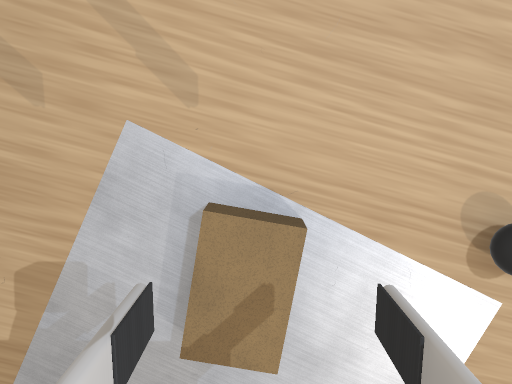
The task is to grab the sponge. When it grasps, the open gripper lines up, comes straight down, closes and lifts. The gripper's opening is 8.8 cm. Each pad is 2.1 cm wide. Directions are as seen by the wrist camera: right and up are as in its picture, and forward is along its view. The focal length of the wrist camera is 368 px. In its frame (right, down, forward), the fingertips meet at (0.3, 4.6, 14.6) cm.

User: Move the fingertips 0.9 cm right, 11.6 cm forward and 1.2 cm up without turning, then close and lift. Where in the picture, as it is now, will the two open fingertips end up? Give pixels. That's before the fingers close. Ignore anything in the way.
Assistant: (211, 239) and (335, 239)

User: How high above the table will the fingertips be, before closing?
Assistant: 0.6 cm

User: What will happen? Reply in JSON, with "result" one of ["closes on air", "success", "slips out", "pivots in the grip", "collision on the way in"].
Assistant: {"result": "collision on the way in"}

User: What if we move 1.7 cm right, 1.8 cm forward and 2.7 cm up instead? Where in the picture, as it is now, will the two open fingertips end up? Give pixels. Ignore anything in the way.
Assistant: (202, 232) and (400, 233)

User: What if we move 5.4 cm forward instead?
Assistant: (181, 275) and (343, 276)
